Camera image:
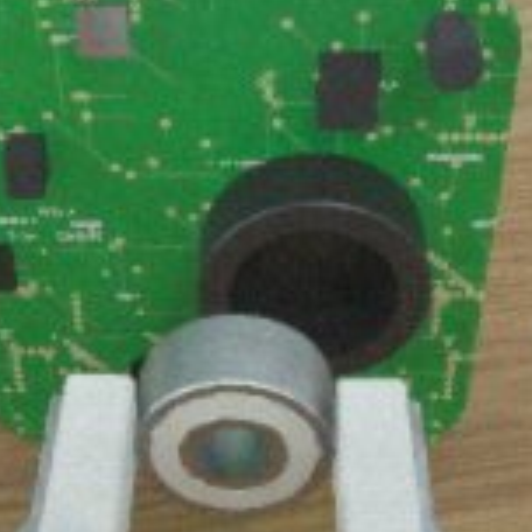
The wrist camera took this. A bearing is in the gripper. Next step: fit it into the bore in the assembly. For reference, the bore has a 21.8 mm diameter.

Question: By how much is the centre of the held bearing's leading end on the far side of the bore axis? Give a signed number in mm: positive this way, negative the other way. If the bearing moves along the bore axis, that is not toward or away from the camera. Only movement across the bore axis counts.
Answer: -7.7
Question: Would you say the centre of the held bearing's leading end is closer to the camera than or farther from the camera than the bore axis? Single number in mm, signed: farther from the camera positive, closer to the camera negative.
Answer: -7.7
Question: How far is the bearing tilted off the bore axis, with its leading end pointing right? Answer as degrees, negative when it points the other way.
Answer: 0
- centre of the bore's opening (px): (314, 297)
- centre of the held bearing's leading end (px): (235, 386)
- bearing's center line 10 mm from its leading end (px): (233, 454)
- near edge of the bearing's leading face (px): (233, 315)
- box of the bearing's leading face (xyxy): [140, 315, 331, 451]
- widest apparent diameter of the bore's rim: 170 px
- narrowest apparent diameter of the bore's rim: 128 px
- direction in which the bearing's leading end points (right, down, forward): [0.05, -0.63, 0.77]
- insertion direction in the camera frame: [0.05, -0.63, 0.77]
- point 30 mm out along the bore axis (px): (321, 474)
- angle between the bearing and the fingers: 0°
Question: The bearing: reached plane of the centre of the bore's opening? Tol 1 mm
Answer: no
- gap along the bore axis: 24.1 mm
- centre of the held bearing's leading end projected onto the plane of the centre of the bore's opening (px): (239, 250)
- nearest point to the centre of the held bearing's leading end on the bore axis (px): (319, 435)
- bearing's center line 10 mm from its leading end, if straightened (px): (233, 454)
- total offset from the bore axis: 12.1 mm
